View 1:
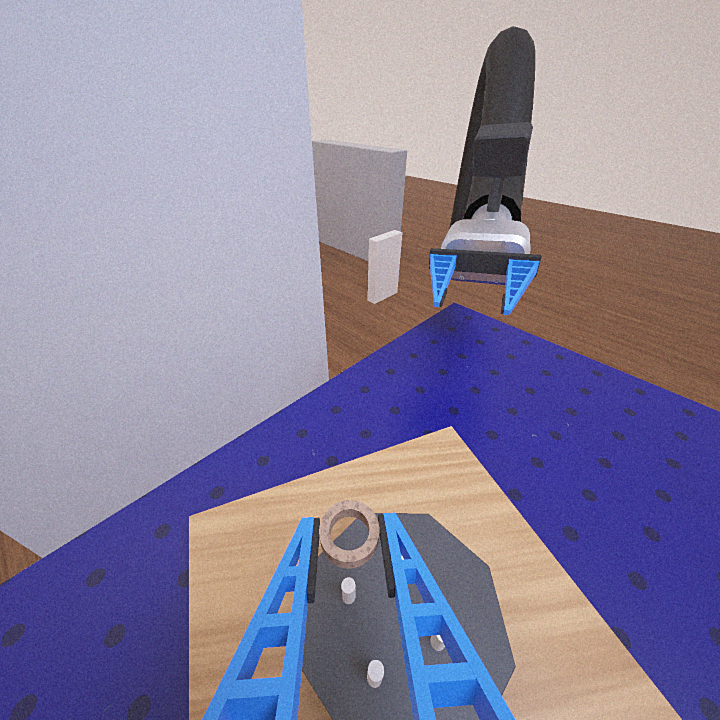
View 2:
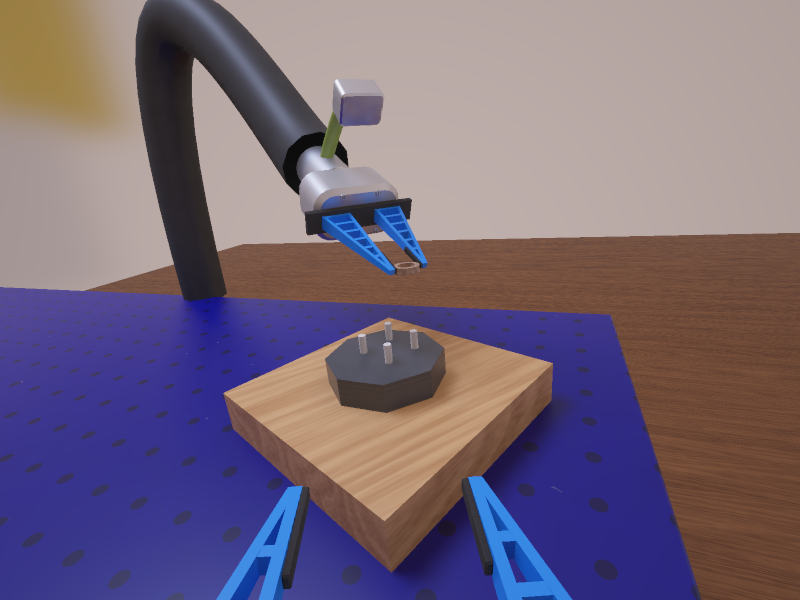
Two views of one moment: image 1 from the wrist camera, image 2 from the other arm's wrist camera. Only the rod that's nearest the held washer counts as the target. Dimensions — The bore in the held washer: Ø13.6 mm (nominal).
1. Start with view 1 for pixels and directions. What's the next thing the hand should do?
It's lined up and straight, so slide it straight on.
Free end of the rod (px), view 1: (348, 585)
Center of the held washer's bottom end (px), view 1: (349, 536)
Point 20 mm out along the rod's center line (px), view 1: (347, 568)
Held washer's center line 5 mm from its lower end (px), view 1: (349, 529)
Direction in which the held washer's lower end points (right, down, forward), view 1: [-0.01, 0.78, 0.63]
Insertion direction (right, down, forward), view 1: [-0.01, 0.77, 0.63]
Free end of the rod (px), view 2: (413, 330)
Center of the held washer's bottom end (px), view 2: (406, 272)
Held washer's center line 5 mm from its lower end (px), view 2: (406, 265)
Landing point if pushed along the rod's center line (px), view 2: (411, 331)
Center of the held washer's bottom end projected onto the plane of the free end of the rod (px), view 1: (351, 585)
